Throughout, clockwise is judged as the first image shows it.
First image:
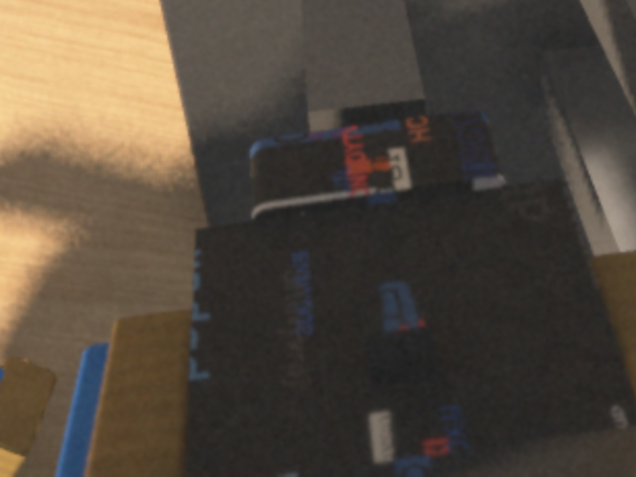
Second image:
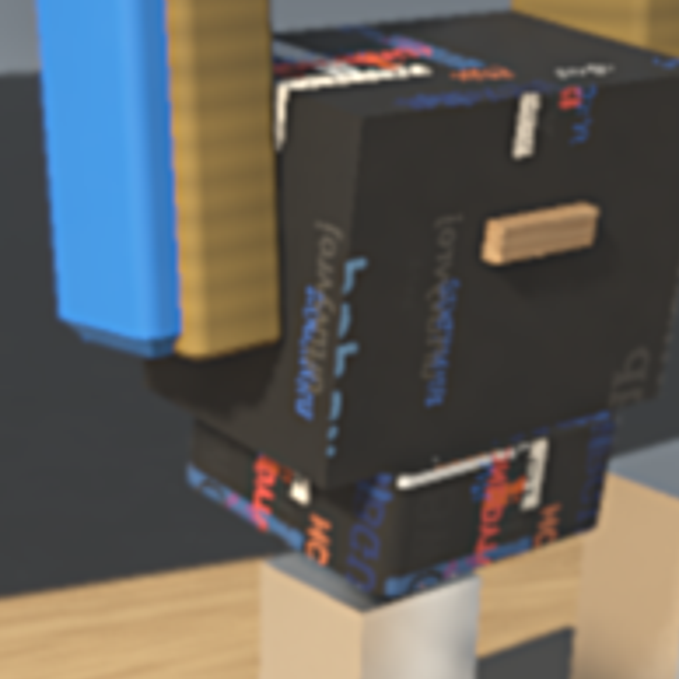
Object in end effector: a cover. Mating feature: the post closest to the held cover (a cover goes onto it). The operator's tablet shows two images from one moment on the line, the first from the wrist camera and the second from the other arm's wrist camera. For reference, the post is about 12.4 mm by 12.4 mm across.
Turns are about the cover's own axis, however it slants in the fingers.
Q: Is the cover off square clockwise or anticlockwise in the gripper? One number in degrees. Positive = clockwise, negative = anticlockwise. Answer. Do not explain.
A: 0
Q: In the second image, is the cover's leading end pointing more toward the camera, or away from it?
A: away
